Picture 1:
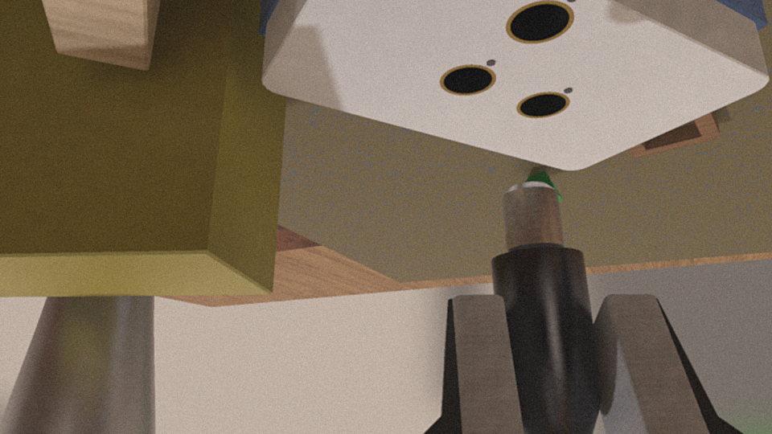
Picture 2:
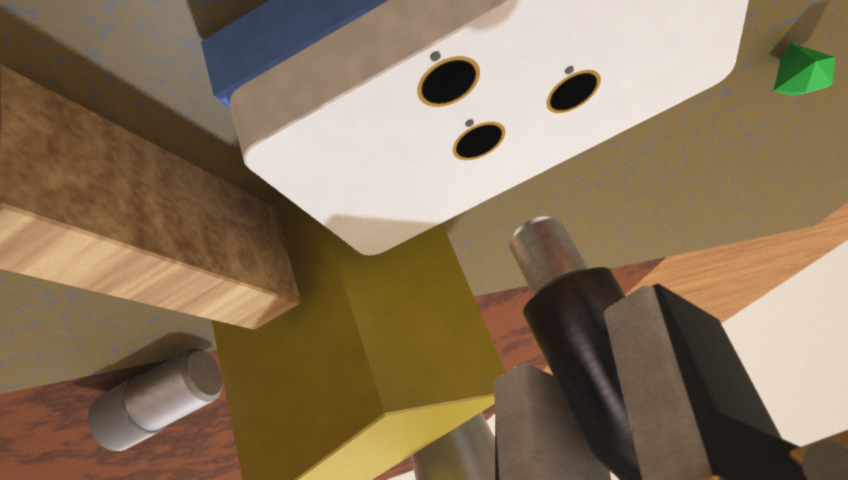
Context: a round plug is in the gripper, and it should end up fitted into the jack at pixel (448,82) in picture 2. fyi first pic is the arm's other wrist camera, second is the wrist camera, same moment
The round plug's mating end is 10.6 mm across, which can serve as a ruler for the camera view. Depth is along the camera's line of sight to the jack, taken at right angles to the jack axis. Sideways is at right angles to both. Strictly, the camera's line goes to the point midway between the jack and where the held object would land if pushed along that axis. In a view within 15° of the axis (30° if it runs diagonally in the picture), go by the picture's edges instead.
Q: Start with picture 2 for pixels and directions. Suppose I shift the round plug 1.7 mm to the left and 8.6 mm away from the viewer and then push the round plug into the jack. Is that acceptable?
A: Not yet. That move goes the wrong way. Shift the round plug 1.7 mm to the left and 8.6 mm toward the viewer. Then guide it straight in.
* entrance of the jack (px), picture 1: (539, 23)
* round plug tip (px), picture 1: (528, 188)
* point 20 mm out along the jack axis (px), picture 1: (548, 112)
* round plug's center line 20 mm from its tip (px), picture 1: (539, 290)
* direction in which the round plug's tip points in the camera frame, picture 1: [-0.02, -0.95, 0.32]
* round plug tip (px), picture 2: (532, 228)
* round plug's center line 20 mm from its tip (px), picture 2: (583, 324)
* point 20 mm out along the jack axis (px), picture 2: (487, 160)
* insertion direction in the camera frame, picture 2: [-0.33, -0.83, 0.45]
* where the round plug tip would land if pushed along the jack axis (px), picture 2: (468, 102)
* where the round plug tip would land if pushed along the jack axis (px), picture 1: (516, 48)
